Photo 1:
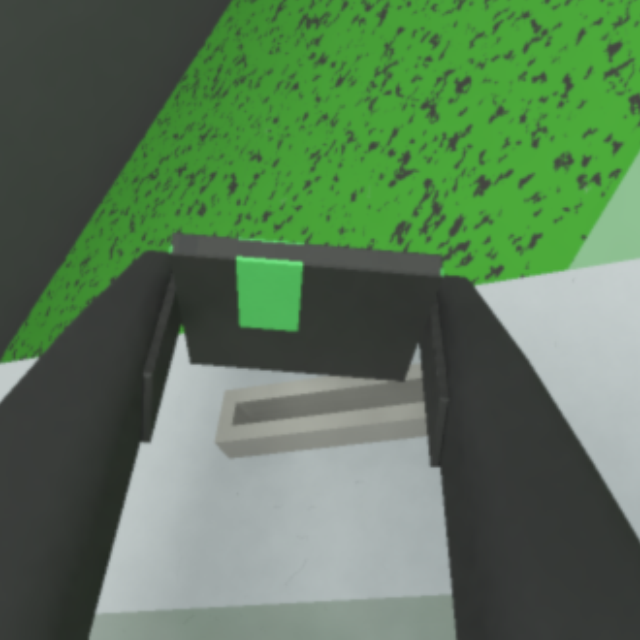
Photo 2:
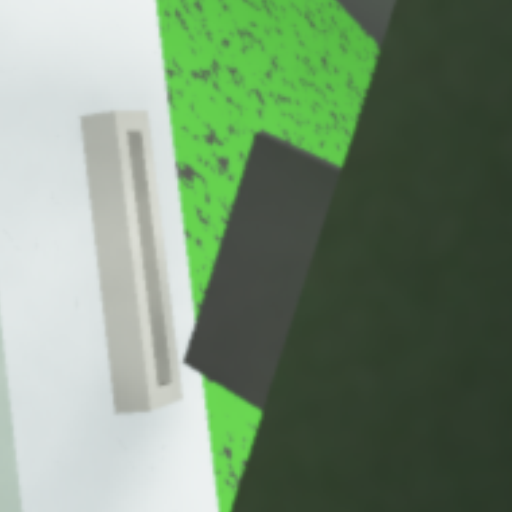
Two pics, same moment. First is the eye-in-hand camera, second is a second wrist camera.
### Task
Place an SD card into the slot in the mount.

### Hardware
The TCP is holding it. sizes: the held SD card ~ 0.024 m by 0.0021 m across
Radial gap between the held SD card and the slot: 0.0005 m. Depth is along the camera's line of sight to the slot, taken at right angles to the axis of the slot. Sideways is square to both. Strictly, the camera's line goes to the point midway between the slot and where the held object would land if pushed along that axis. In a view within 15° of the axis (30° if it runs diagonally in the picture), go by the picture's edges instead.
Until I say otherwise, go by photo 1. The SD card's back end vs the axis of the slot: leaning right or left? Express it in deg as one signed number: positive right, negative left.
12
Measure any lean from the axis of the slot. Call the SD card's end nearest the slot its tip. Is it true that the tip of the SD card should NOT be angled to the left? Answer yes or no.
yes
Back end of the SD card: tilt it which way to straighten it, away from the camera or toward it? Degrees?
Away from the camera, 30°
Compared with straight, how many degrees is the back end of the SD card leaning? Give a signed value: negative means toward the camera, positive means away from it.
-30°
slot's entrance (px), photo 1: [327, 402]
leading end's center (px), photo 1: [297, 364]
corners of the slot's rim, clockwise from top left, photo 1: [235, 402], [428, 377], [427, 401], [231, 426]
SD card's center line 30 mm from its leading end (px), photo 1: [306, 262]
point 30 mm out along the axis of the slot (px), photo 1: [202, 249]
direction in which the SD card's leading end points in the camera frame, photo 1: [-0.03, 0.49, 0.87]
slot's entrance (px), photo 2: [149, 256]
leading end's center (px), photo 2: [223, 247]
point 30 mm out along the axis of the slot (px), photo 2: [440, 220]
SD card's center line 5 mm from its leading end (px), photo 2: [262, 268]
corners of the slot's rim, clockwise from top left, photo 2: [126, 130], [141, 130], [172, 382], [157, 387]
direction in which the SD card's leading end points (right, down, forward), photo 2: [-0.75, -0.33, 0.57]
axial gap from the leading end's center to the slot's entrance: 8.0 mm
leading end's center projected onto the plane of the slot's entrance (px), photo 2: [150, 256]
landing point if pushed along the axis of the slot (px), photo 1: [327, 400]
